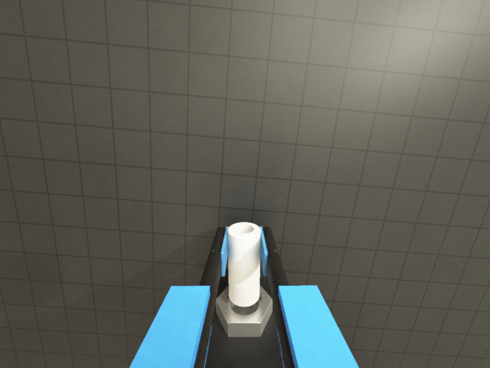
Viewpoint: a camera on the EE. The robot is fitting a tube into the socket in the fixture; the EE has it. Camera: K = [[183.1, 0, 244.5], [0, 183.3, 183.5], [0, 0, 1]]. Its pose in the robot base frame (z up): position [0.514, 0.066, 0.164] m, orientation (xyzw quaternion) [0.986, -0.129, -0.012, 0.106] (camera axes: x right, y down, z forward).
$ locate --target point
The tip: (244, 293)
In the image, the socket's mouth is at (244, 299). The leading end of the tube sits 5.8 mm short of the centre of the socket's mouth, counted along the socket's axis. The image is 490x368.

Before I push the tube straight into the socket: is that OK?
Yes. It's lined up and straight, so slide it straight in.
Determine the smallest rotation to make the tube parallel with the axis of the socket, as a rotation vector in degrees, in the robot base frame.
[0, 0, 0]
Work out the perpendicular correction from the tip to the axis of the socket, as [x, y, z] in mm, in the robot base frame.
[0.0, 0.0, 0.0]
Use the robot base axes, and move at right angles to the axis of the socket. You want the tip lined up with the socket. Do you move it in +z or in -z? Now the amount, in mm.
0.0 mm
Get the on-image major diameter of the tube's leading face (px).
31
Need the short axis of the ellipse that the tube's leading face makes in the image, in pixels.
24
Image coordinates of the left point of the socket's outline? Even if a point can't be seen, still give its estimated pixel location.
(228, 299)
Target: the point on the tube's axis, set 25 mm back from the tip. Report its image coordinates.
(244, 268)
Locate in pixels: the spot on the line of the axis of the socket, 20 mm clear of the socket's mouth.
(244, 279)
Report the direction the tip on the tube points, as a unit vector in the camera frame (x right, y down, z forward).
[0.00, 0.98, 0.21]
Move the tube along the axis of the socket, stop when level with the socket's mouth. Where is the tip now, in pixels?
(244, 299)
